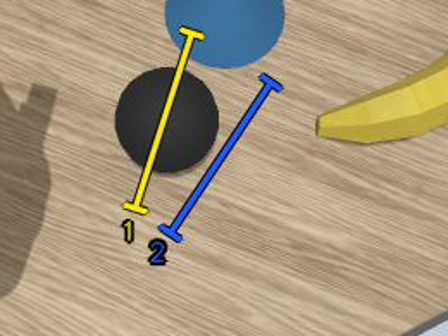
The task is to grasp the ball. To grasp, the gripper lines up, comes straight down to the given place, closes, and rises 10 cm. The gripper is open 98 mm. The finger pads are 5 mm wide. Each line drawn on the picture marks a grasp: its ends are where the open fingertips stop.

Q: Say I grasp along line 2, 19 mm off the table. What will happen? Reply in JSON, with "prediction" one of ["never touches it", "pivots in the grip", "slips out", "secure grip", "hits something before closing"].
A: {"prediction": "never touches it"}
